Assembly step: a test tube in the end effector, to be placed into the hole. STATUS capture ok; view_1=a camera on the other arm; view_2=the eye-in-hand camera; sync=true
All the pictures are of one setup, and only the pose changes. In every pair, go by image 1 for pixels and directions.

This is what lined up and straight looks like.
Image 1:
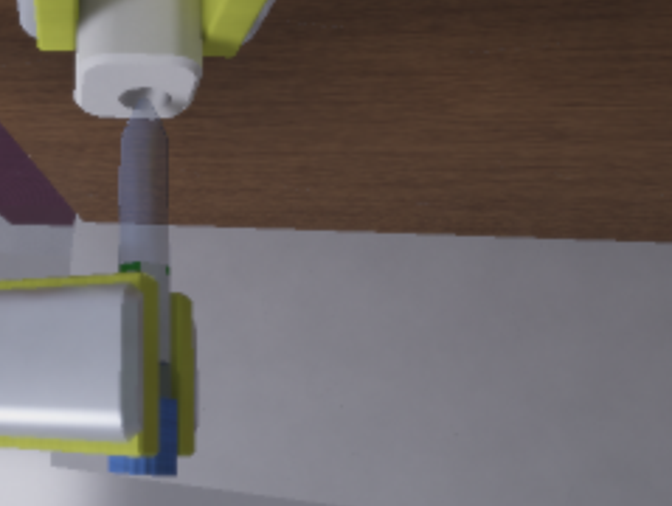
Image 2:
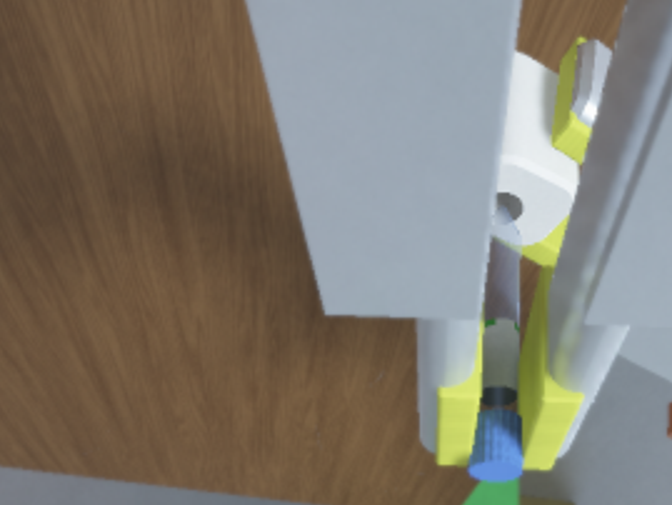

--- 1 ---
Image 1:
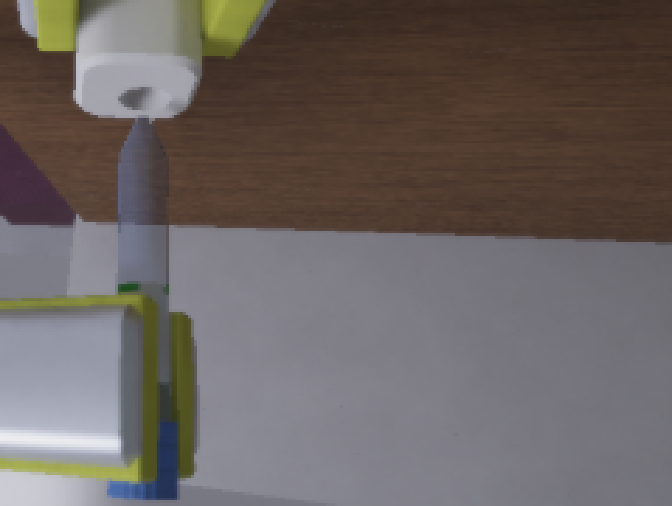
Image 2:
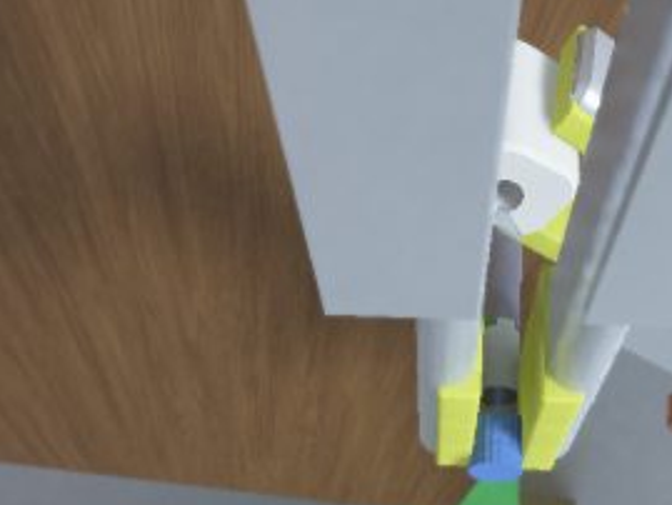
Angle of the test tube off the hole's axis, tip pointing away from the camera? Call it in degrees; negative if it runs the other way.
0
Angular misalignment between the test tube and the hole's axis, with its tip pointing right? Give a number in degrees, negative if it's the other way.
0
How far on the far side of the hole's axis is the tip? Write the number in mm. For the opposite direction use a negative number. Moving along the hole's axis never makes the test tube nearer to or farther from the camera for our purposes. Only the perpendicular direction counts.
+0.1
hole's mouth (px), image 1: [144, 99]
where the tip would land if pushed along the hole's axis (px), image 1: [143, 99]

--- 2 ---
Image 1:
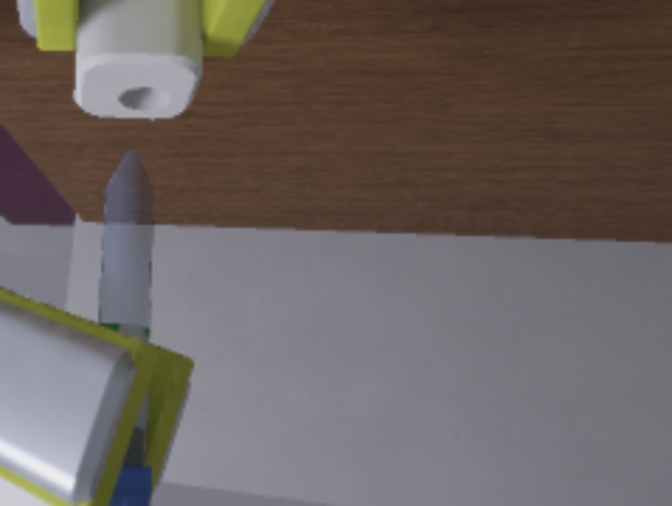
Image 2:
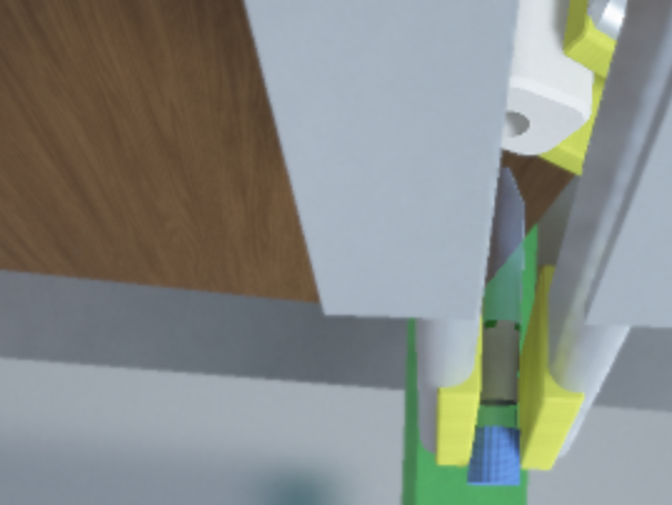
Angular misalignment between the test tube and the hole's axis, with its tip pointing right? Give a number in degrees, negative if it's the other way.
+2
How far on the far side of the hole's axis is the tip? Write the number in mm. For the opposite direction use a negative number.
+0.7
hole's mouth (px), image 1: [144, 99]
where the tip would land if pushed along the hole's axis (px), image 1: [132, 101]

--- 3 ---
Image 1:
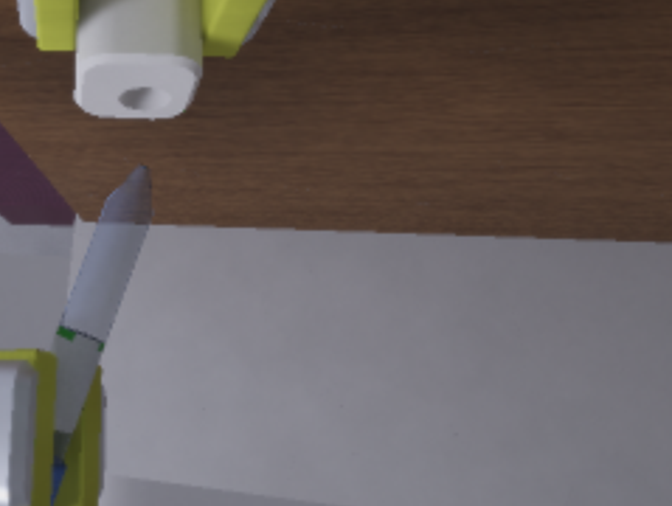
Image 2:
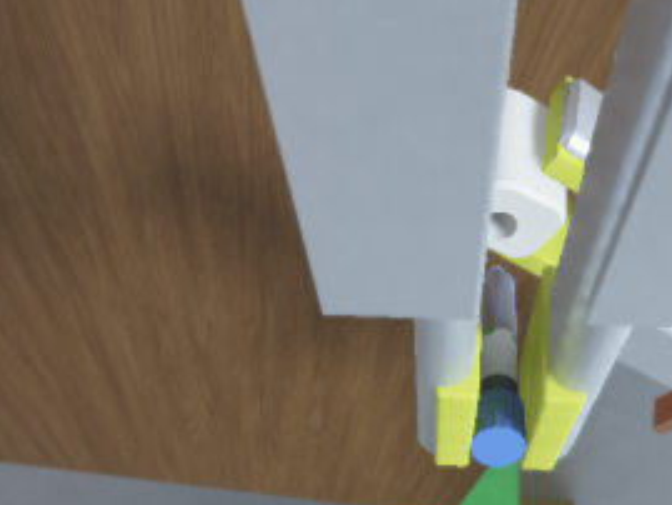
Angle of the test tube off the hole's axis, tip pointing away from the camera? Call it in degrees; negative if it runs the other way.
-9
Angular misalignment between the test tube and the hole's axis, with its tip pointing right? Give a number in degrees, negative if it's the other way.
+20
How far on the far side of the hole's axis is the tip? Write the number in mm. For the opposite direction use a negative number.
+0.3
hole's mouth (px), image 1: [144, 99]
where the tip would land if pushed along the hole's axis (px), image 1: [145, 100]

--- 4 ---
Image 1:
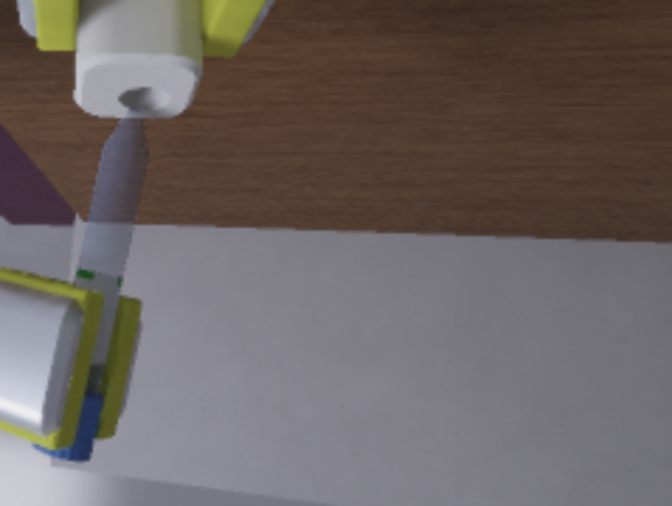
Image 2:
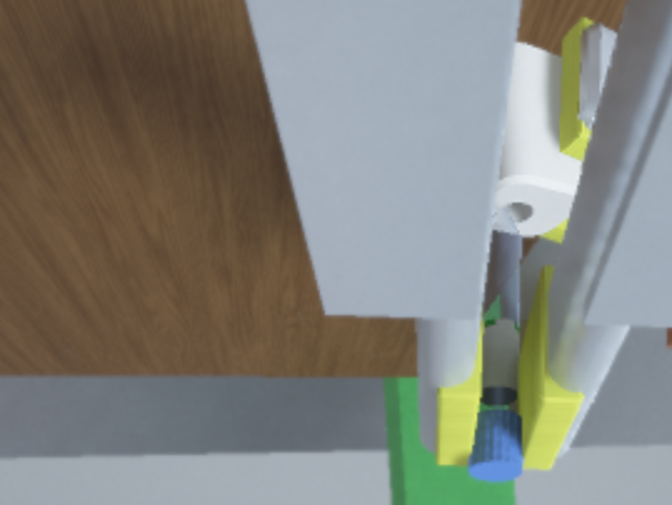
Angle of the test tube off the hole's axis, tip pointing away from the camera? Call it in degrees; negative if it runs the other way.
-11
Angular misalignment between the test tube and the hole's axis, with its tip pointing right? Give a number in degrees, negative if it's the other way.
+11
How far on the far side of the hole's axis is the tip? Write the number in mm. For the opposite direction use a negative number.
+3.6
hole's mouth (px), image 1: [144, 99]
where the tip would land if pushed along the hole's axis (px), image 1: [135, 108]

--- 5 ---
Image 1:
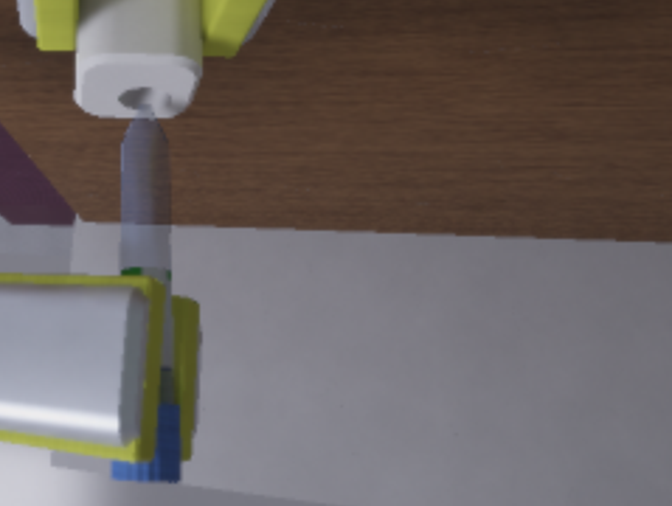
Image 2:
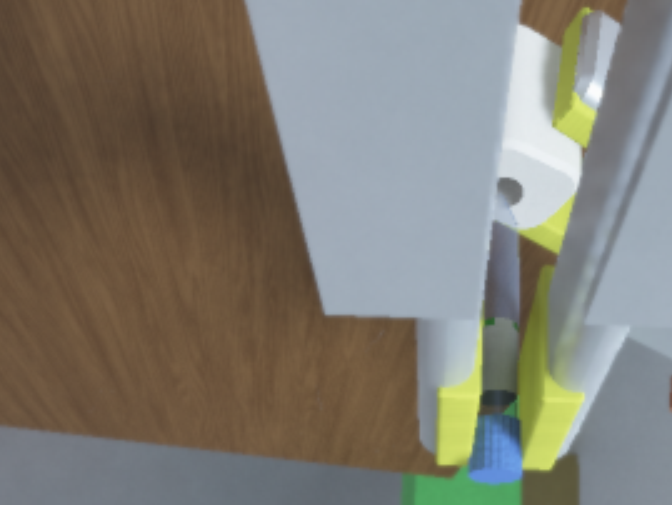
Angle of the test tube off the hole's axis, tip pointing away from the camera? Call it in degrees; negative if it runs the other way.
+1
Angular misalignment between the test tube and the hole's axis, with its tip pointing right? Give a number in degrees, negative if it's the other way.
0
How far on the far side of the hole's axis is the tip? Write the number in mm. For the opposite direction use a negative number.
+0.5
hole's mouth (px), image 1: [144, 99]
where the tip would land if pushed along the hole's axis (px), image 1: [145, 100]
